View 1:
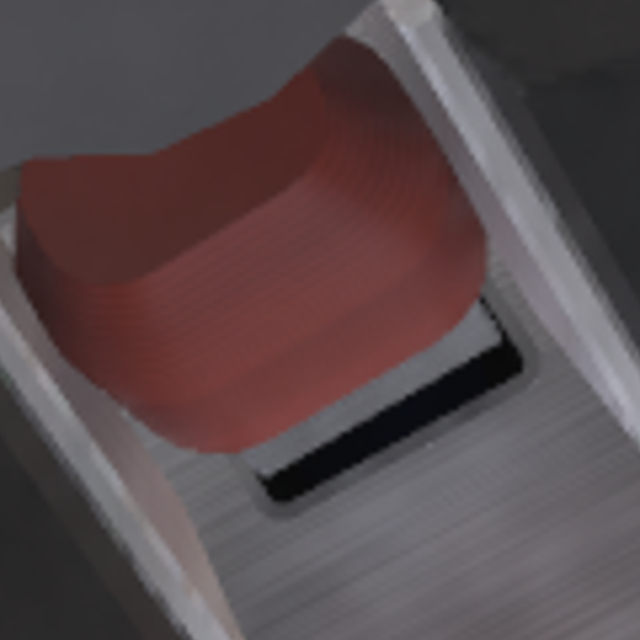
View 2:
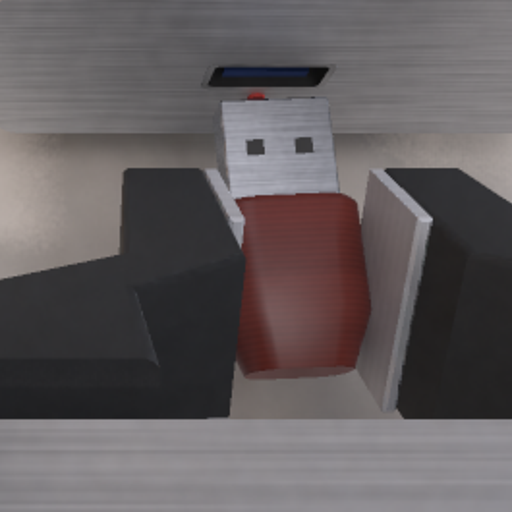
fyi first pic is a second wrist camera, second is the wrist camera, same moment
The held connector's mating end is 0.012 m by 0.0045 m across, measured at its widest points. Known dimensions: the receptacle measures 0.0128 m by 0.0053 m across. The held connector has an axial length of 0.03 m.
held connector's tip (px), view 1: [357, 369]
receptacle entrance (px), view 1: [372, 393]
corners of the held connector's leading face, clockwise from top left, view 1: [216, 398], [451, 258], [505, 339], [264, 480]
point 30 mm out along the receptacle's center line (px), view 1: [219, 157]
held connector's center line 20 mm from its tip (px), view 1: [242, 237]
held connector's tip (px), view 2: [269, 106]
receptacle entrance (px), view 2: [267, 76]
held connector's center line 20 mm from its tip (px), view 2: [288, 279]
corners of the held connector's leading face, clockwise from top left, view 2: [219, 99], [328, 95], [316, 112], [211, 116]
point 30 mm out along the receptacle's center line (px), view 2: [282, 339]
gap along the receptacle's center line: 0.4 cm
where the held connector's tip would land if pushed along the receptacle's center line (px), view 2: [267, 76]
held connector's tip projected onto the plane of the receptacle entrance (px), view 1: [372, 392]
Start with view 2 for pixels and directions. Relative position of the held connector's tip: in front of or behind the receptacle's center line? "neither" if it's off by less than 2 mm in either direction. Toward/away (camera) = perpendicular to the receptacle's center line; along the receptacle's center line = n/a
neither
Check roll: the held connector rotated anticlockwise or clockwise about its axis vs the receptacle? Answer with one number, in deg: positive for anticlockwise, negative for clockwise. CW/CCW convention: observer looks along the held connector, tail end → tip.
0.2
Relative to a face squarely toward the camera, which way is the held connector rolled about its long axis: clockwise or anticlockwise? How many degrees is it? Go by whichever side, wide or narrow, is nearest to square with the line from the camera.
clockwise, 16.1°
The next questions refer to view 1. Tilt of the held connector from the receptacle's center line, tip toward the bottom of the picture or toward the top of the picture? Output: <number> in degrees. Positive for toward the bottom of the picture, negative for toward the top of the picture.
-2.1
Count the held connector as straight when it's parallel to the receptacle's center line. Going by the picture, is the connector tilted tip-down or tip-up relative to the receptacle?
tip-up
